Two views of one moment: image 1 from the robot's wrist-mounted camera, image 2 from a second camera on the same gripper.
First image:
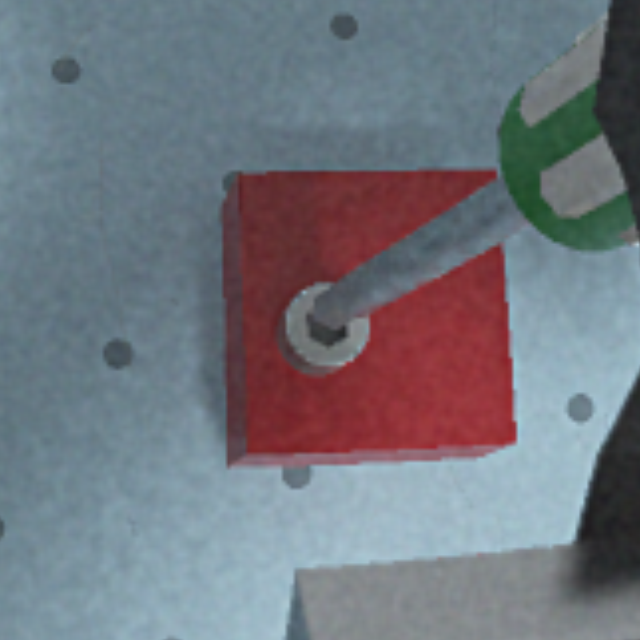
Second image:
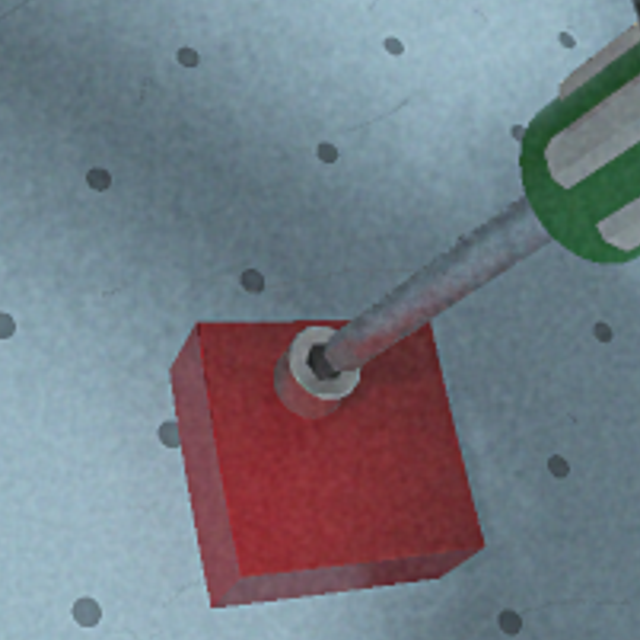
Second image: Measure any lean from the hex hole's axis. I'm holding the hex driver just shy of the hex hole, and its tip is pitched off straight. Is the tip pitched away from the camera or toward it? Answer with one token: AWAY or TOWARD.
AWAY
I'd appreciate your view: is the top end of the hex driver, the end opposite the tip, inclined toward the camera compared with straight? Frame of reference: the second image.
Yes
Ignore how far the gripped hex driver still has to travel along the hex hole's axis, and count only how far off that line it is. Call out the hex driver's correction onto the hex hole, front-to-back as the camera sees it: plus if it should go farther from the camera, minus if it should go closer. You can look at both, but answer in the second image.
-1.3 mm
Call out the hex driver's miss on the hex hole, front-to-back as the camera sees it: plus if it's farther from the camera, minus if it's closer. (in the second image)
+1.3 mm
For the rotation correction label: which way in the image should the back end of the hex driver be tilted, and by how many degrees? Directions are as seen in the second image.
Left, 6°
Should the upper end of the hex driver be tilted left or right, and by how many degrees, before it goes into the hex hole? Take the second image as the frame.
Left, 6 degrees
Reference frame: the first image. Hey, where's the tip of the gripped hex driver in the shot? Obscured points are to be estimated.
(331, 308)
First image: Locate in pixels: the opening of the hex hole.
(328, 324)
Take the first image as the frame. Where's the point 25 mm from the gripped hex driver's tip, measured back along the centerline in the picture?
(395, 272)
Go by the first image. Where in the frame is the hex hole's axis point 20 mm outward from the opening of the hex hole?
(357, 297)
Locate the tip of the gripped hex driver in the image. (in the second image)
(341, 354)
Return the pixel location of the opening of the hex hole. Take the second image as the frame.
(325, 361)
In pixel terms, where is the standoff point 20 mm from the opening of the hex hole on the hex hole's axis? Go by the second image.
(369, 308)
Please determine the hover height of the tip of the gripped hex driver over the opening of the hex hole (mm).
2.6 mm
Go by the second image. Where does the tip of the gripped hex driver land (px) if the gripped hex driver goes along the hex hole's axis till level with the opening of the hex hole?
(335, 360)
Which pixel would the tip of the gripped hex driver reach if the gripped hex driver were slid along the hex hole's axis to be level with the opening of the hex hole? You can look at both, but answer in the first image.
(328, 312)
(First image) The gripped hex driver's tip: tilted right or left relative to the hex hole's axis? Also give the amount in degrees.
Left, 9°
